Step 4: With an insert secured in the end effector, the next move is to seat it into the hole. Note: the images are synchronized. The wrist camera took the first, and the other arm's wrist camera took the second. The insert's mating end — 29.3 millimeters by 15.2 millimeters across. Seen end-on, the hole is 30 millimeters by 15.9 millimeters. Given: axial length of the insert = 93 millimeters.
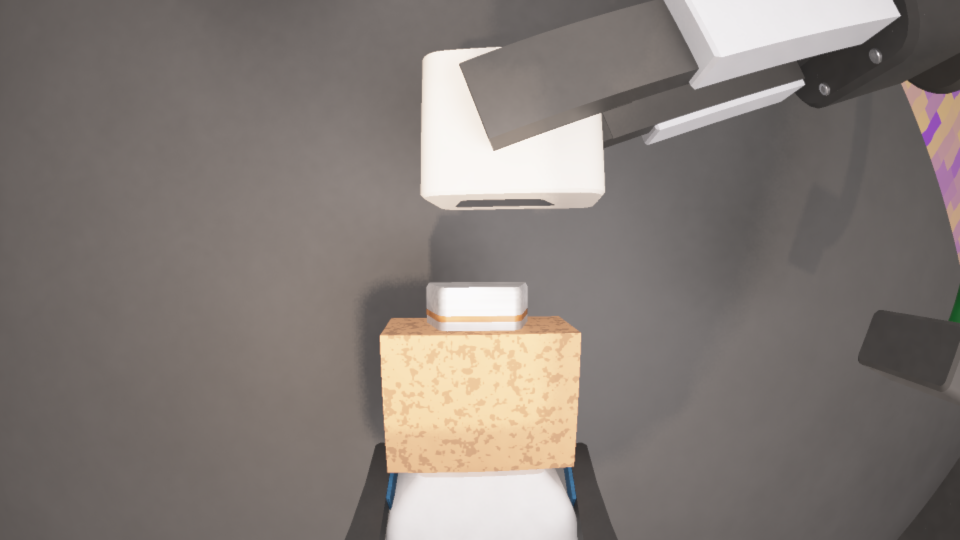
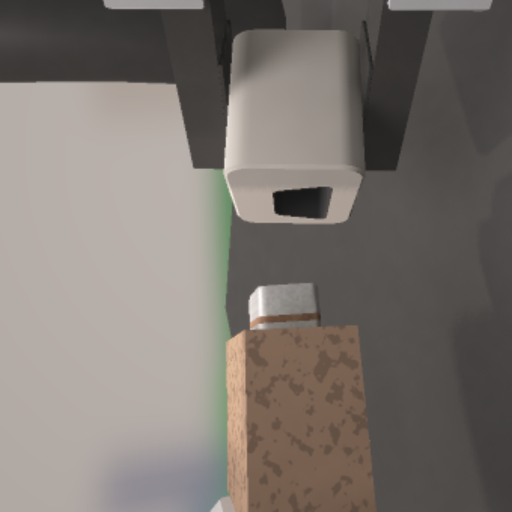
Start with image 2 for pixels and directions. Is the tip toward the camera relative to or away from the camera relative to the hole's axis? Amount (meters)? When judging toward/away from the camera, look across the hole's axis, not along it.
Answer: 0.0066 m away
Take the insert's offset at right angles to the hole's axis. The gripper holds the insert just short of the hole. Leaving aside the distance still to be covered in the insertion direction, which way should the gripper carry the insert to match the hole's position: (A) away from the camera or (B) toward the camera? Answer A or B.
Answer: B
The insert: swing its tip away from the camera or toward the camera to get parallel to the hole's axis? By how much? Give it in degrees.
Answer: 1.0 degrees away
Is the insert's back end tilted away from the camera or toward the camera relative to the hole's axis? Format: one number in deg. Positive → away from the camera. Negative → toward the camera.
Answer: 1.0
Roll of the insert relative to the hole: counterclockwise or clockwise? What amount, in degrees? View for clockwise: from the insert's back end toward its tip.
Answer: 11.1 degrees clockwise
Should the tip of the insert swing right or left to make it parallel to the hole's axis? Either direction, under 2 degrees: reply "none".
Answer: Right
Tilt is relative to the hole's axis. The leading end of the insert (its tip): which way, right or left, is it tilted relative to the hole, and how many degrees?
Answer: Left, 3.9°
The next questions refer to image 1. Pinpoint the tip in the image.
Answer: (478,284)
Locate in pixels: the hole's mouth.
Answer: (503,203)
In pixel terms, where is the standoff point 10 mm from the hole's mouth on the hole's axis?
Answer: (503,237)
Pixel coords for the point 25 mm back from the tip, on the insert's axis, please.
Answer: (478,372)
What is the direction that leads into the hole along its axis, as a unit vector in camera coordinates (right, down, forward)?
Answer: [-0.01, -1.00, -0.02]
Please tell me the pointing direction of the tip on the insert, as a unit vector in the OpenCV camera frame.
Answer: [0.00, -1.00, -0.09]
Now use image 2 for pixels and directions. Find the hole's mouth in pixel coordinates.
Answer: (301,204)
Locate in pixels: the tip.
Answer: (280,291)
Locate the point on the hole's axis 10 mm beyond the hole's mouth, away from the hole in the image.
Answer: (301,238)
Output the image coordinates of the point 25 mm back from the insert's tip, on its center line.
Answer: (284,390)
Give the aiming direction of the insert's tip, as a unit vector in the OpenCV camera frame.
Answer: [-0.05, -0.92, 0.39]
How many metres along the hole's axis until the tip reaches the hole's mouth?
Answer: 0.0232 m
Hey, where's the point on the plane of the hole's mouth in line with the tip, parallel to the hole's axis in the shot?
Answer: (281,210)
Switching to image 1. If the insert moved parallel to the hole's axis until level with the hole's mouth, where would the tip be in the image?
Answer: (478,200)
